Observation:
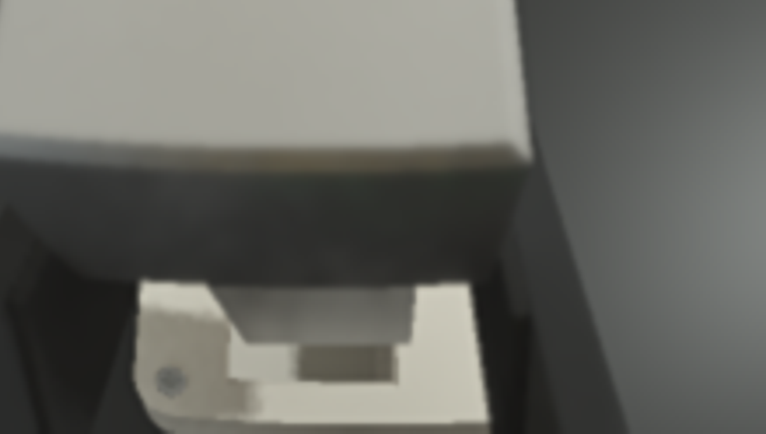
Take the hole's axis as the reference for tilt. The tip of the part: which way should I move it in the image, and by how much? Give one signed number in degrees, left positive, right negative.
8.7°
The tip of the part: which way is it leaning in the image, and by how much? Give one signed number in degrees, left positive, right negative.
-8.7°
